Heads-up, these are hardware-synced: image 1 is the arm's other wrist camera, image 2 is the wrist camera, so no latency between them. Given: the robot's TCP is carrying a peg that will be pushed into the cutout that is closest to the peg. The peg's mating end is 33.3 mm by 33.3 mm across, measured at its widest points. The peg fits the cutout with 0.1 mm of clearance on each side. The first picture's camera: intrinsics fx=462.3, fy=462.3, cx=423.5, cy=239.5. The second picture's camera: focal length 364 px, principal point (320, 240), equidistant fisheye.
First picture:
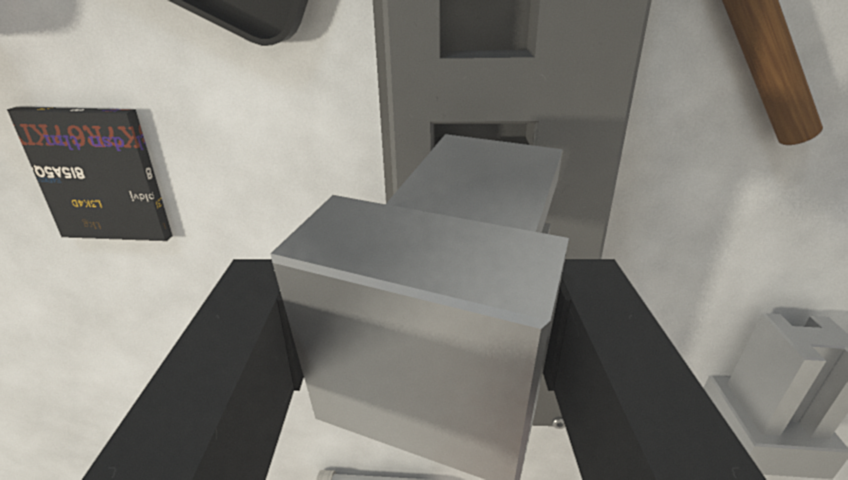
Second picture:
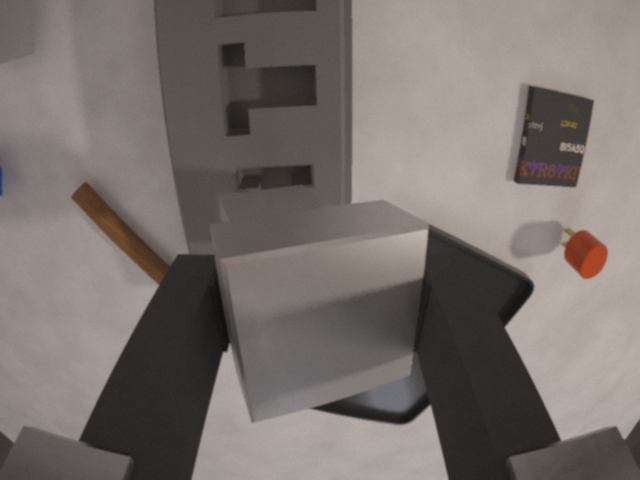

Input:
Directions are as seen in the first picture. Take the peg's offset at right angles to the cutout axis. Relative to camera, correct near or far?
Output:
Far
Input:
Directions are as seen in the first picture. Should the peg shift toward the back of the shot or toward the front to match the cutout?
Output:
Toward the back
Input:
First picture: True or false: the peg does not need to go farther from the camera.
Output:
False
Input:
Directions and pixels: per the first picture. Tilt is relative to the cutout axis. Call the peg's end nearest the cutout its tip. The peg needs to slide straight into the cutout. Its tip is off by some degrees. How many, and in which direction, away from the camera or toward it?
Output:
2.4 degrees, toward the camera.
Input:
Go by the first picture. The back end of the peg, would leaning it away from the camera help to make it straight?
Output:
No
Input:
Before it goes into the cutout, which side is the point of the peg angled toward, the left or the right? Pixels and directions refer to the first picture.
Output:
It's angled toward the right.
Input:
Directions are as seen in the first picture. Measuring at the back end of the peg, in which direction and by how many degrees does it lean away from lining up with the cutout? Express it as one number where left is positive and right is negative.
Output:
+18.9°
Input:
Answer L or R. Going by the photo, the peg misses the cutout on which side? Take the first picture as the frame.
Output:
R
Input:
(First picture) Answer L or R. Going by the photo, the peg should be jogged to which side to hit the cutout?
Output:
L
